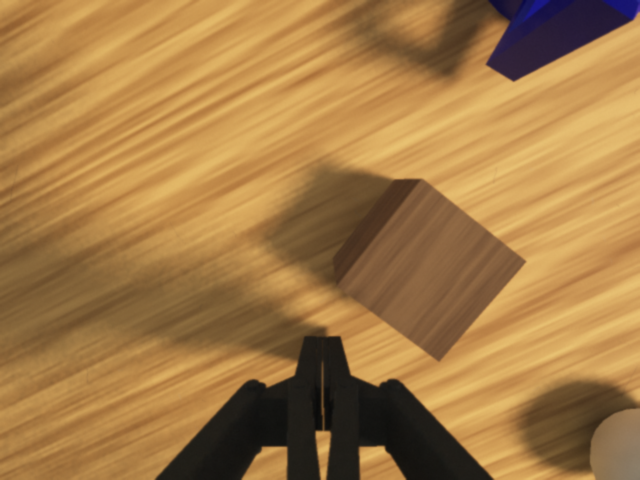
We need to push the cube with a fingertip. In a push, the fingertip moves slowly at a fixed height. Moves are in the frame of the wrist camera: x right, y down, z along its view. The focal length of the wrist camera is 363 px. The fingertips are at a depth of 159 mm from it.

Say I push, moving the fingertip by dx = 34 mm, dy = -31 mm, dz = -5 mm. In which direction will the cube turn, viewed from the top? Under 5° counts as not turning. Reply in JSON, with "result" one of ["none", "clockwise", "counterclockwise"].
{"result": "counterclockwise"}

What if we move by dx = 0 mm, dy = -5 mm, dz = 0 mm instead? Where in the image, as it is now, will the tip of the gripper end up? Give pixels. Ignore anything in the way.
[322, 342]

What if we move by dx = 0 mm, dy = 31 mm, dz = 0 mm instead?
[322, 425]

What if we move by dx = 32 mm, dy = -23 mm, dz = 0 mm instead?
[395, 301]

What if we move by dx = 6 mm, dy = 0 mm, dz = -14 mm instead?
[338, 365]
